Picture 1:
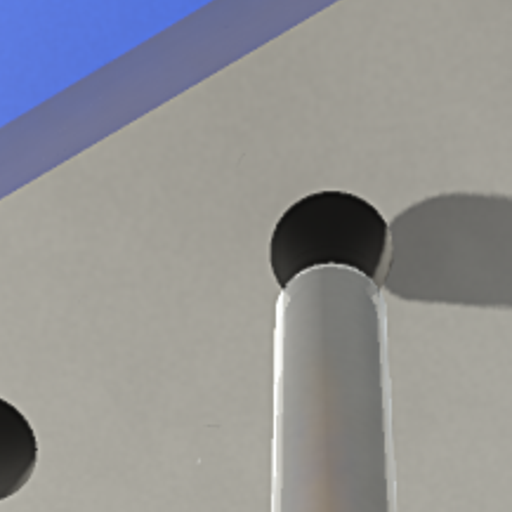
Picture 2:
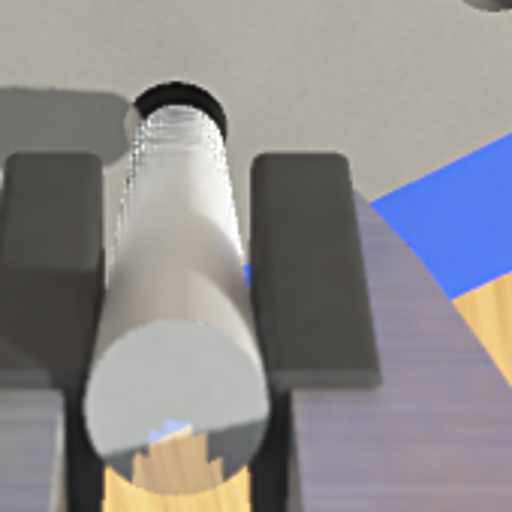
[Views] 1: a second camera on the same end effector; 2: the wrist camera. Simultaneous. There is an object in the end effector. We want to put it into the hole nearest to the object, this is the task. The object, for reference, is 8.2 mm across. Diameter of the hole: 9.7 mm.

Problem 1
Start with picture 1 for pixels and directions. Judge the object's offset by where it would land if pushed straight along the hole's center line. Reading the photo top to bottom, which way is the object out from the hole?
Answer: Toward the bottom
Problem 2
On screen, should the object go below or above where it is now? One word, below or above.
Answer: above
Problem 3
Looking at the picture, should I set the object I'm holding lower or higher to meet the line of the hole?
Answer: higher
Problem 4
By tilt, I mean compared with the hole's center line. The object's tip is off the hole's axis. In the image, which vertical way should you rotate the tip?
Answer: Down
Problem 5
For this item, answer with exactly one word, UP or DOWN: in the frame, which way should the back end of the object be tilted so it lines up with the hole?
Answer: UP
